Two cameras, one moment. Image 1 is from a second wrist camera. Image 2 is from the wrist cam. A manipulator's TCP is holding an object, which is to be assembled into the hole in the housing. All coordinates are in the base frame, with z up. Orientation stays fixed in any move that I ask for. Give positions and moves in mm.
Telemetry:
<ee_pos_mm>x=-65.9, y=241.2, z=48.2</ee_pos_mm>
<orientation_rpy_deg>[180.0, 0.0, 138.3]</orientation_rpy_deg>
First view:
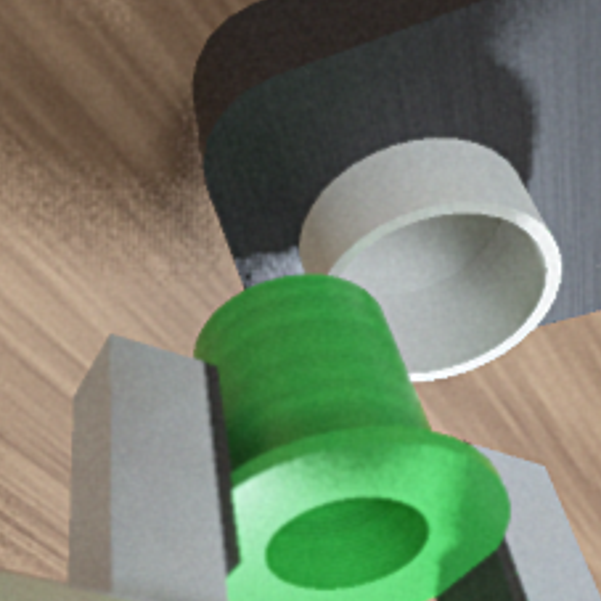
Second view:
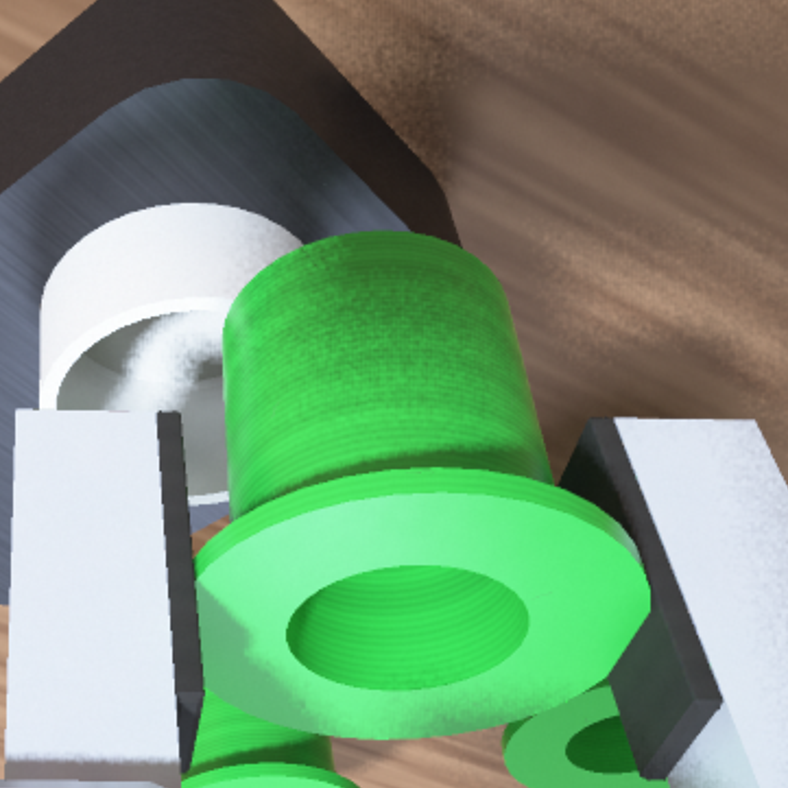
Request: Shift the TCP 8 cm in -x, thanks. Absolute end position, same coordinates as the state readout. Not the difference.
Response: x=-145.9, y=241.2, z=48.2
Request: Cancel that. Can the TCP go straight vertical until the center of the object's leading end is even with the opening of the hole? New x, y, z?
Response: x=-65.9, y=241.2, z=45.8
